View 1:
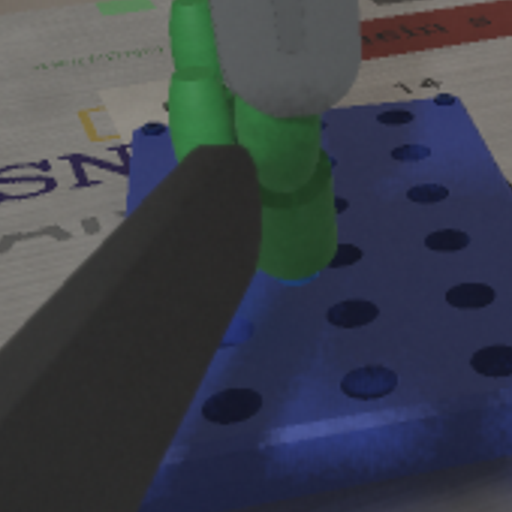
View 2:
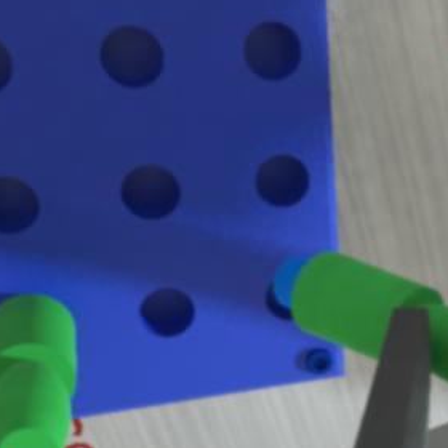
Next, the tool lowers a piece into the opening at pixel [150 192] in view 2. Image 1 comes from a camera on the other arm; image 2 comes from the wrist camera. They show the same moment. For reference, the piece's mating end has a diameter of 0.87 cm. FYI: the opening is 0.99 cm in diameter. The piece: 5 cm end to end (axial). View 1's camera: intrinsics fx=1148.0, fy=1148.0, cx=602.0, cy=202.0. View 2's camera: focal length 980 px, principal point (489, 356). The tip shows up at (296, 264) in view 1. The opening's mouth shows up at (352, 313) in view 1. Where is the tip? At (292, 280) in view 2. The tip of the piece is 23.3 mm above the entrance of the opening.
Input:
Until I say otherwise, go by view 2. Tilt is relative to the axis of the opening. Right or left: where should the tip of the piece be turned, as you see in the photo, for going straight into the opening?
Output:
right
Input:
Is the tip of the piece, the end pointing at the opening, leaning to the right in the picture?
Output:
No
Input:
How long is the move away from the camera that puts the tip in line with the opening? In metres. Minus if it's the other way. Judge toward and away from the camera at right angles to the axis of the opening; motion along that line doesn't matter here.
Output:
-0.015
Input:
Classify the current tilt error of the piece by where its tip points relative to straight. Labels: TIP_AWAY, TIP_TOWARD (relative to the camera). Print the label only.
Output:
TIP_TOWARD
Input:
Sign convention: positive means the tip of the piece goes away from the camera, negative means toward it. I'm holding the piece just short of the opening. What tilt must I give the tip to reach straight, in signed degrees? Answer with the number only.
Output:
11
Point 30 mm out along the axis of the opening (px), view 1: (339, 171)
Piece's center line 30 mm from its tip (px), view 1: (283, 160)
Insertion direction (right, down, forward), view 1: [-0.02, 0.89, 0.46]
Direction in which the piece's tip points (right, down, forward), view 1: [-0.16, 0.54, 0.83]
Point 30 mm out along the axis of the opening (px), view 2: (168, 251)
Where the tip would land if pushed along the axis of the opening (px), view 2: (266, 234)
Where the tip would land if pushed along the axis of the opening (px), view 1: (309, 379)
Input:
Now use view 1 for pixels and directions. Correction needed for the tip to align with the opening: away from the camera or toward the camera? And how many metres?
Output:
Away, 0.020 m
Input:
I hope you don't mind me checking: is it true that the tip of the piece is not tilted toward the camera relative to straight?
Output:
Yes
